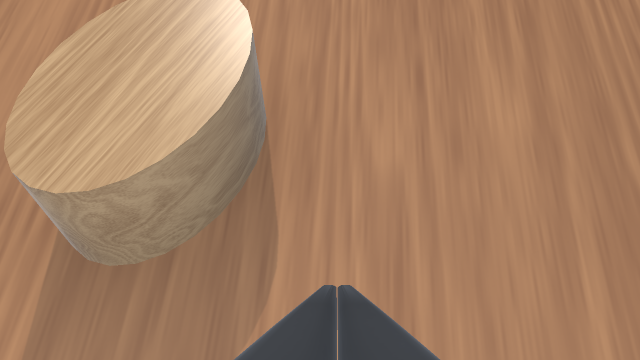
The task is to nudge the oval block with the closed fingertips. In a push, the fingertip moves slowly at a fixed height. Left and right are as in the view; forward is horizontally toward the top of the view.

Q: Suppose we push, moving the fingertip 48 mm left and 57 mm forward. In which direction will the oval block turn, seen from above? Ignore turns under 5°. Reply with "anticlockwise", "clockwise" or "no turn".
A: no turn

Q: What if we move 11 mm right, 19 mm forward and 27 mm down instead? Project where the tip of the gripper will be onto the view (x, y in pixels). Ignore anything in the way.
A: (373, 270)

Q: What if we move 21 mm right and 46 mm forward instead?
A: (413, 134)

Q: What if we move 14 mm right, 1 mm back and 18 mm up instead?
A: (409, 264)
